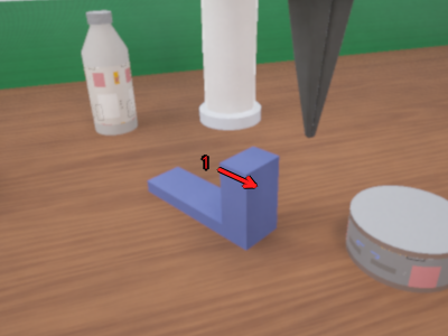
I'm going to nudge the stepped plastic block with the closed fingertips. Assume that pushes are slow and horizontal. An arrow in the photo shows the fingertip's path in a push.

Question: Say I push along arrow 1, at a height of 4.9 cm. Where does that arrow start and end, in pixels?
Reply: From (219, 169) to (254, 185)

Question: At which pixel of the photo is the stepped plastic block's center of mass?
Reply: (226, 197)

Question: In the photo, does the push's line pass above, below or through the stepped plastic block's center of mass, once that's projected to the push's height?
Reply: Through it

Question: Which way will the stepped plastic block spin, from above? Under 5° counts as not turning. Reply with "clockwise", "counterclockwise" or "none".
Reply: none
